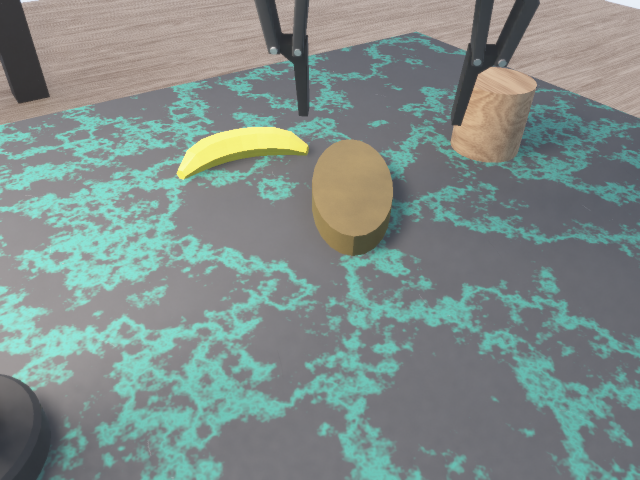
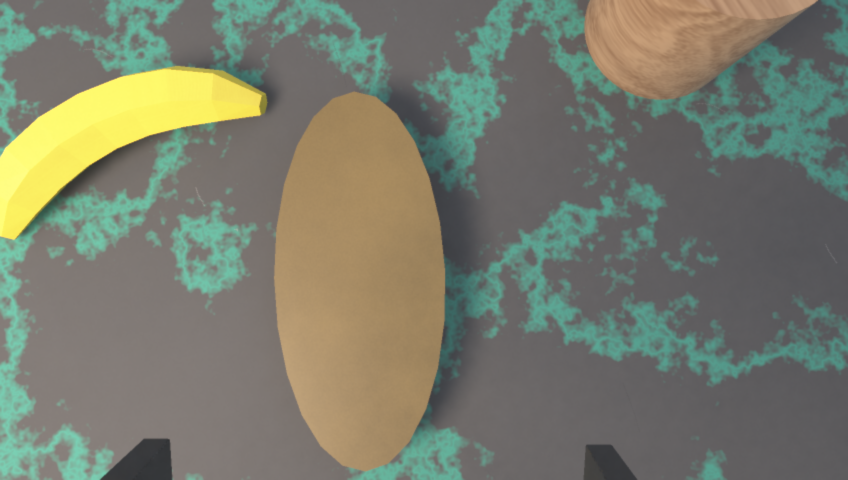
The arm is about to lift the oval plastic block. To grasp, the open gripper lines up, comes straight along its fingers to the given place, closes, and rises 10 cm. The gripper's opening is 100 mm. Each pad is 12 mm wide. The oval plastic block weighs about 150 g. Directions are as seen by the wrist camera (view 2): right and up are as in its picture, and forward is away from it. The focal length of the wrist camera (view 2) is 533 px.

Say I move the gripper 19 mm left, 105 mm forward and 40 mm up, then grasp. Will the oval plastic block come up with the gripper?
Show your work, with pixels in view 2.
Open fingertips: [241, 270] and [469, 273]
Their height above the table: 7 mm
Way in: clear.
The fingers overlap it by 15 mm from their tips.
Width at the pads: 70 mm
Once gripped, the pads press on it head-on.
Weight: about 150 g
Center of mass: [362, 275]
The pads can hold that.
Answer: Yes.
